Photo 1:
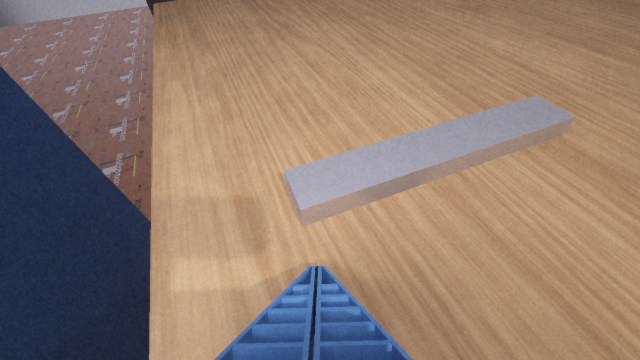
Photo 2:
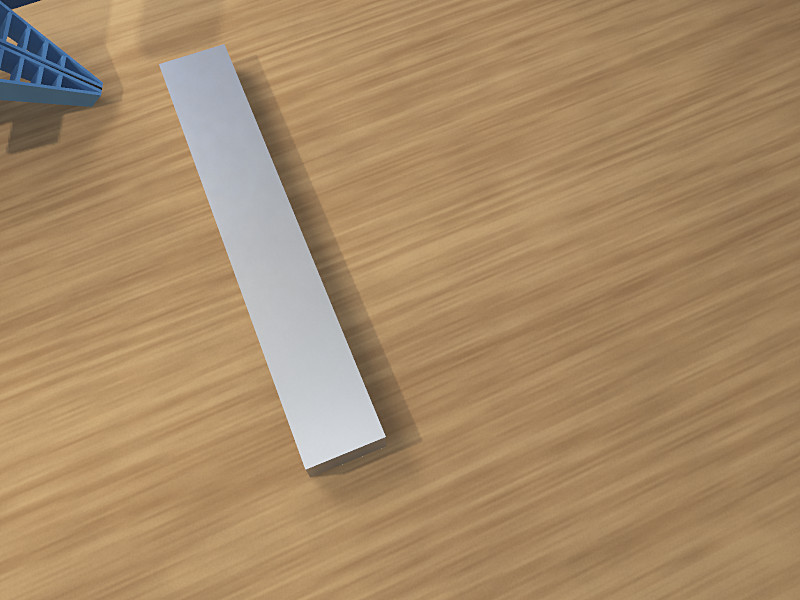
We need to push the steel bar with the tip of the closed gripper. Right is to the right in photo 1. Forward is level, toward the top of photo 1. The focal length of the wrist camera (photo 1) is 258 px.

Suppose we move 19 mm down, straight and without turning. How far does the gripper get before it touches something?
About 3 mm
